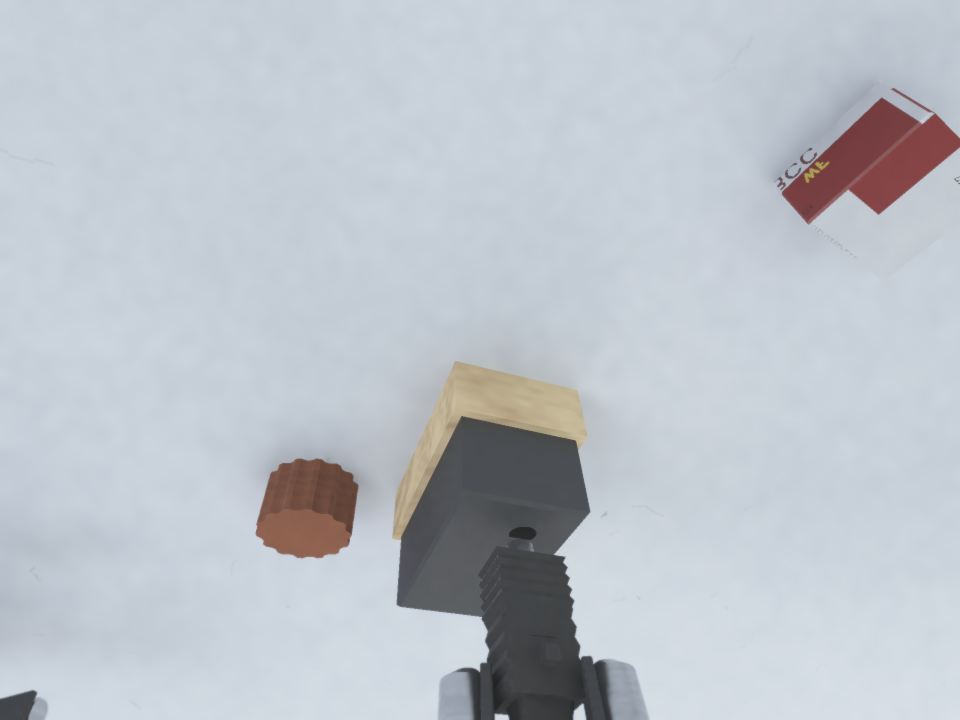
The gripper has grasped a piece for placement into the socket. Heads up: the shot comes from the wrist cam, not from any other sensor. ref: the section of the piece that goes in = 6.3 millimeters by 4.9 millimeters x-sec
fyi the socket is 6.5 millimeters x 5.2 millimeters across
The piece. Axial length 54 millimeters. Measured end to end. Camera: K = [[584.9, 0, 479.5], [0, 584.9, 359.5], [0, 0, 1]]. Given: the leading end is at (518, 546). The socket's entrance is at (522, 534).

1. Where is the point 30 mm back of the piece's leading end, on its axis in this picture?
(537, 685)

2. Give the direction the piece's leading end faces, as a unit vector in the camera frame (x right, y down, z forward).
[-0.07, -0.63, 0.77]

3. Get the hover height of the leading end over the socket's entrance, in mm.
3.3 mm

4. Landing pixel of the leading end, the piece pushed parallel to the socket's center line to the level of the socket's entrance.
(517, 533)

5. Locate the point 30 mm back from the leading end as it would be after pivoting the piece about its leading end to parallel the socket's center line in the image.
(532, 689)

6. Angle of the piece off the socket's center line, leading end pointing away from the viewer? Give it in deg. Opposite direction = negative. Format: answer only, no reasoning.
+3.1

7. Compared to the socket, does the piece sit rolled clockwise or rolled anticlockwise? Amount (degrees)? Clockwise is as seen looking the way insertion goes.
Clockwise, 0.5°
